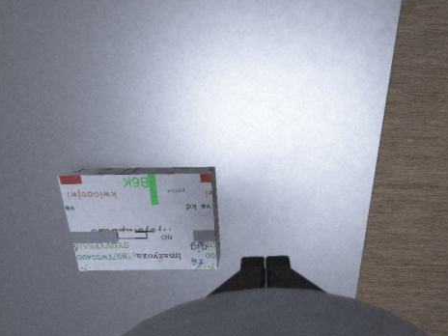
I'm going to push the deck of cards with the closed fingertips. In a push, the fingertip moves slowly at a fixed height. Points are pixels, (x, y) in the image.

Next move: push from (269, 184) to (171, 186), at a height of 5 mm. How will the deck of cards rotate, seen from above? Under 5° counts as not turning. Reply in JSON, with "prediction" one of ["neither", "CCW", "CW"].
{"prediction": "CCW"}
